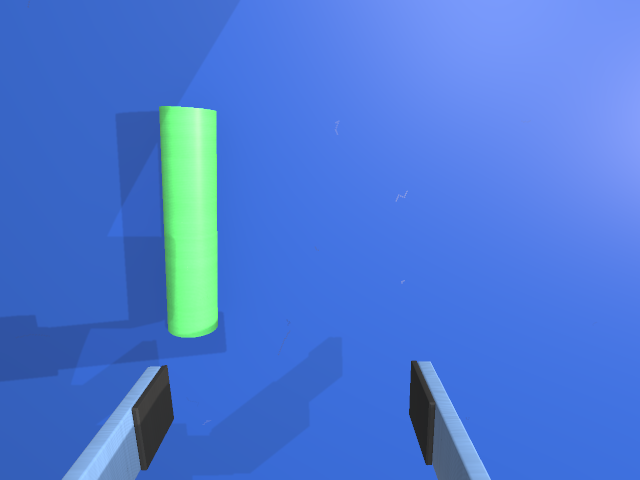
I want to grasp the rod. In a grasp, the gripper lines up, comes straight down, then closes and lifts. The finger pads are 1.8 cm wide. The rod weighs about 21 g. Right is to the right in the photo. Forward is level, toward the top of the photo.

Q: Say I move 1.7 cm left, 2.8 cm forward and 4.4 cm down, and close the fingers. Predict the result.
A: It's held firmly, and lifts cleanly.
